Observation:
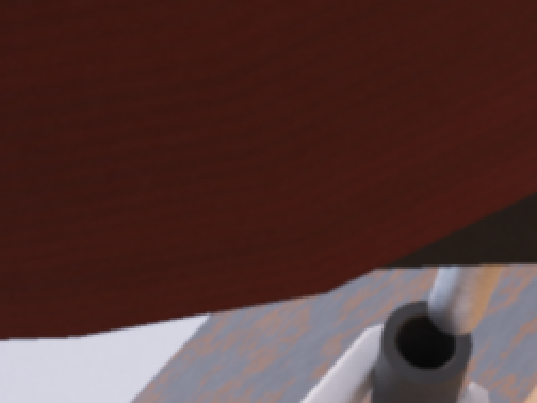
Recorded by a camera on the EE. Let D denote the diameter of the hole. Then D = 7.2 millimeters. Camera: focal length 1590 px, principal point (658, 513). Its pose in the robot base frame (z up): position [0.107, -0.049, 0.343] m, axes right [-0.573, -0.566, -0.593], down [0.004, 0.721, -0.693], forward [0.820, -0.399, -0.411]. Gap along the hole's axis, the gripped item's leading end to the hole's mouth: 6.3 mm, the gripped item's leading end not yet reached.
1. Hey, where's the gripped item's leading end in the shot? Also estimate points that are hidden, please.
(454, 310)
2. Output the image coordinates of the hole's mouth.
(427, 341)
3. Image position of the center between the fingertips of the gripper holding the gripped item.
(517, 139)
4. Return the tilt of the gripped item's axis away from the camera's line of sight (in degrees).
19°
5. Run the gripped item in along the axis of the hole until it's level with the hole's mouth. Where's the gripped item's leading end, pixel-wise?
(448, 333)
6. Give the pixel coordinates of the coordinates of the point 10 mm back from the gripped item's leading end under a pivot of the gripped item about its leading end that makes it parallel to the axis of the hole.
(464, 270)
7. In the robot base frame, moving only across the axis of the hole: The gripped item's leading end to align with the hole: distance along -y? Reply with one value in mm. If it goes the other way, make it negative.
-2.7
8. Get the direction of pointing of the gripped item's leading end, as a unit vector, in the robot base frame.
[0.92, -0.11, -0.38]
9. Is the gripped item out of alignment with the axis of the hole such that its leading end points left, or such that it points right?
left
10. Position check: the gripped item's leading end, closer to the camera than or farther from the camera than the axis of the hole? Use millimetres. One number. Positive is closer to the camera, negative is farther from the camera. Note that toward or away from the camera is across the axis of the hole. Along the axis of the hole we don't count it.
-1.9
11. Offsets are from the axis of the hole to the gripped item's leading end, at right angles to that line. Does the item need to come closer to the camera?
Yes.
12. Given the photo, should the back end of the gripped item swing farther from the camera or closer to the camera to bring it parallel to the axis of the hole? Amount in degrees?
farther, 8°
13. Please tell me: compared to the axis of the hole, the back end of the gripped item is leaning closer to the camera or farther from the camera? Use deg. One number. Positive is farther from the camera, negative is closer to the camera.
-8
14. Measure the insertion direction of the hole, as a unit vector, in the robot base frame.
[0.89, 0.00, -0.46]
